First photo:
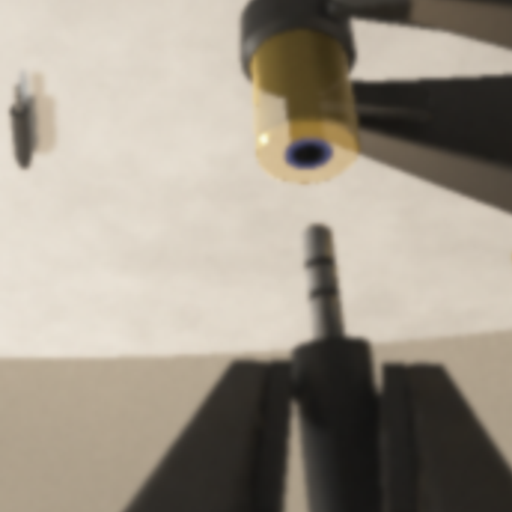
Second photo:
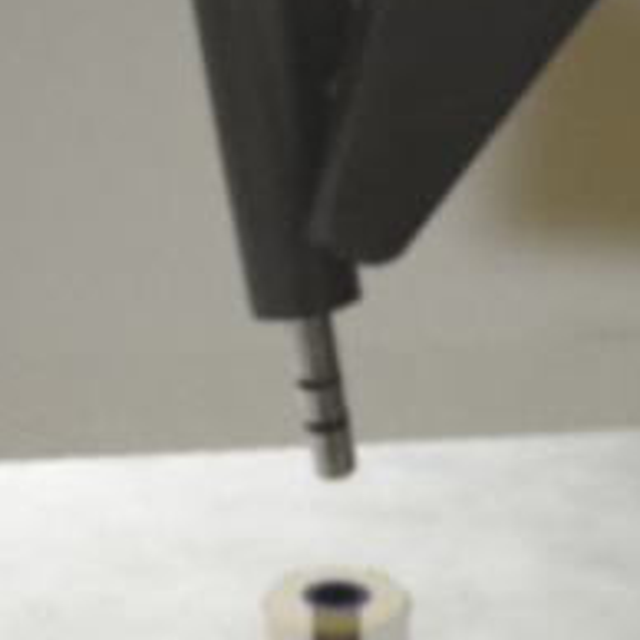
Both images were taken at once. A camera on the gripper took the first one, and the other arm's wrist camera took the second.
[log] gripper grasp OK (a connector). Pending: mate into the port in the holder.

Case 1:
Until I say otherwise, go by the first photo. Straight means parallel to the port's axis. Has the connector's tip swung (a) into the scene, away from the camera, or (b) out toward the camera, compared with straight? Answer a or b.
b
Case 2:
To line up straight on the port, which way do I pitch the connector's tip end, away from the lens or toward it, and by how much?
Away from the lens, 10°
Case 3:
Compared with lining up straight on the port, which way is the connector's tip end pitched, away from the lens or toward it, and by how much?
Toward the lens, 10°
